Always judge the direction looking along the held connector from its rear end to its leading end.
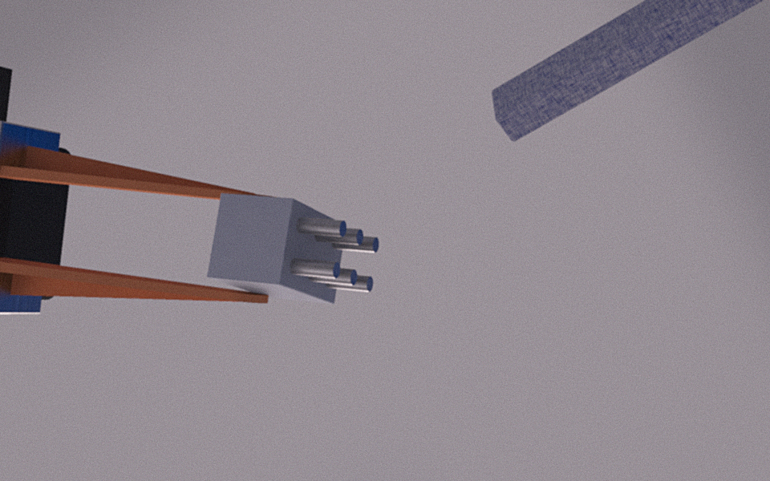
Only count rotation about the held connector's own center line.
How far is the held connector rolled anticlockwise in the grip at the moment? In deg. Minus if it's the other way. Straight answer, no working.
8
